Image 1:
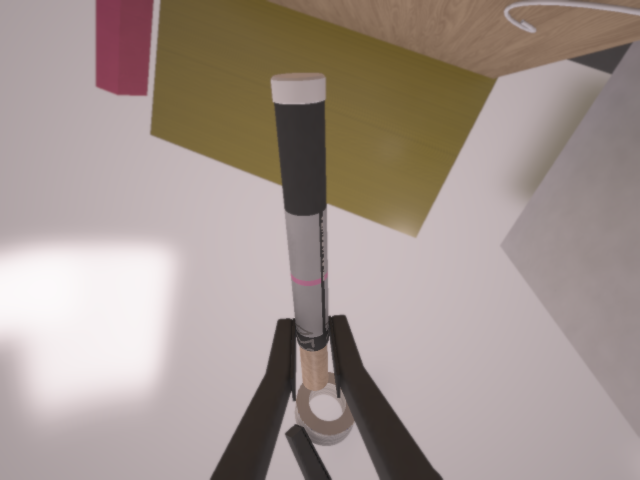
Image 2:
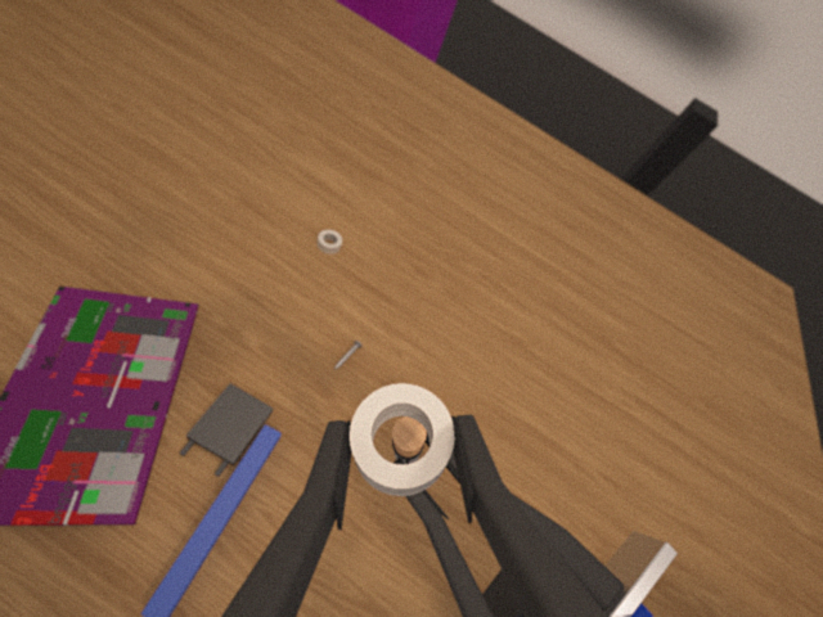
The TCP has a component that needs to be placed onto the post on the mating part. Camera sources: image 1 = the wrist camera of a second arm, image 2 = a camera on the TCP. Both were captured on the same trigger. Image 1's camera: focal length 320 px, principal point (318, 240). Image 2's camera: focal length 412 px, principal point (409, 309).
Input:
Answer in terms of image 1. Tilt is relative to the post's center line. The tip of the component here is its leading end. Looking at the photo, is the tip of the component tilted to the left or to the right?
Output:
To the right.

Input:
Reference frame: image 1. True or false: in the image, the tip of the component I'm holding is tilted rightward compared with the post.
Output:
True

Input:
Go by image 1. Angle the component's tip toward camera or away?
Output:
away

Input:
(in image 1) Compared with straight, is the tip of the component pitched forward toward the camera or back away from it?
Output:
The tip is pitched forward toward the camera.

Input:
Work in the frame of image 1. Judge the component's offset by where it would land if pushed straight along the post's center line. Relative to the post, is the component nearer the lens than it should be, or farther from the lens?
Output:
Nearer

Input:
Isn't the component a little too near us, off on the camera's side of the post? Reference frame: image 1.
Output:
Yes

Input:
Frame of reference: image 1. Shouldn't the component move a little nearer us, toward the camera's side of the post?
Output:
No

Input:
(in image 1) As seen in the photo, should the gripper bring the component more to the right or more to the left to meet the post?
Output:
It should bring it more to the left.
